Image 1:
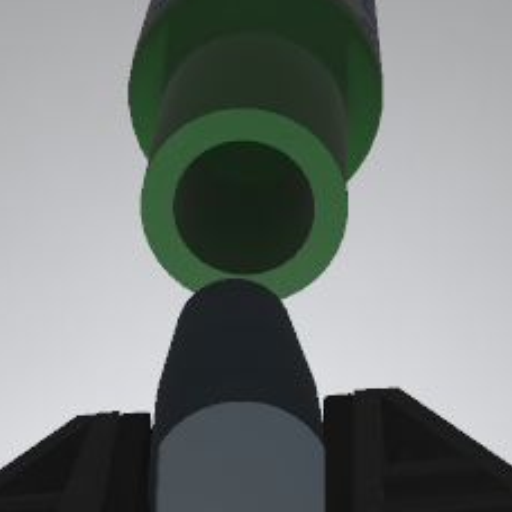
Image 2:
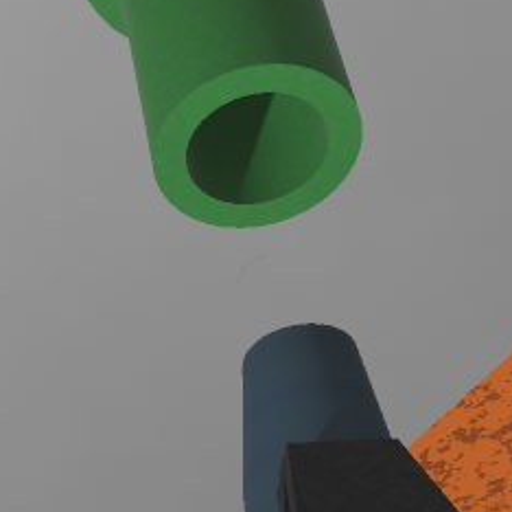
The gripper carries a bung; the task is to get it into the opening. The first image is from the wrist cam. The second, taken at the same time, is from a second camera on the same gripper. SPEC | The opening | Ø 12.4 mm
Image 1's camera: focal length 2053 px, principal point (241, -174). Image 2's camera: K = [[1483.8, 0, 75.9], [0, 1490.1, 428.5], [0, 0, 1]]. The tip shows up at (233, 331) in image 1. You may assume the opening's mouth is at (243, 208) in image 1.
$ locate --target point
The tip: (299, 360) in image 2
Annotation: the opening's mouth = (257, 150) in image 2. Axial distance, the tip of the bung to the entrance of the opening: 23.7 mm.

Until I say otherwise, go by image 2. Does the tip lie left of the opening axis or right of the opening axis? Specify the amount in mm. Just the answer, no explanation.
left, 0.8 mm
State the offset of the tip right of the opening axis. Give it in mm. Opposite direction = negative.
-0.8
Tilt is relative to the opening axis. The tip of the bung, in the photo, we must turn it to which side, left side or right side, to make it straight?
left
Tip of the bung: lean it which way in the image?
Left
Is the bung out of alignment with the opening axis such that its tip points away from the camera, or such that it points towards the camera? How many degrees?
towards, 2.5 degrees
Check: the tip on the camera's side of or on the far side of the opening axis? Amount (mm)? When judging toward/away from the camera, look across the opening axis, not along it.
camera's side, 0.2 mm
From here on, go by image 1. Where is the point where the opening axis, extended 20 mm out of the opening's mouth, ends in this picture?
(234, 301)
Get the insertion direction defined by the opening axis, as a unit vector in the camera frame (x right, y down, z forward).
[0.04, -0.18, 0.98]
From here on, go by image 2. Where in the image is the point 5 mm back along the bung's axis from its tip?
(309, 413)
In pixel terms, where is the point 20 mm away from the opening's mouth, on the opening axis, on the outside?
(301, 323)
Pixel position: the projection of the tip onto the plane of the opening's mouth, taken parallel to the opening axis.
(247, 151)
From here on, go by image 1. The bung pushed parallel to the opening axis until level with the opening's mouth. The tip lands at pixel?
(245, 217)
